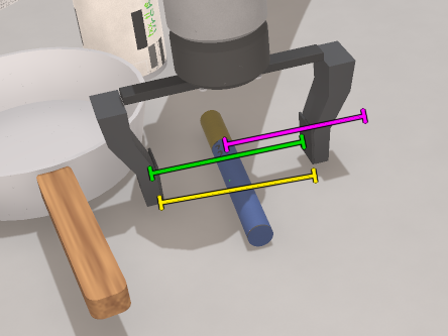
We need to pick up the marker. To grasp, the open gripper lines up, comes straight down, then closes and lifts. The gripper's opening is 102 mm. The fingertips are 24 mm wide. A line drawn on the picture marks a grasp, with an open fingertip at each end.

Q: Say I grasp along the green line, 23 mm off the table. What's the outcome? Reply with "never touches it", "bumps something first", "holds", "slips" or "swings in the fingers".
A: never touches it
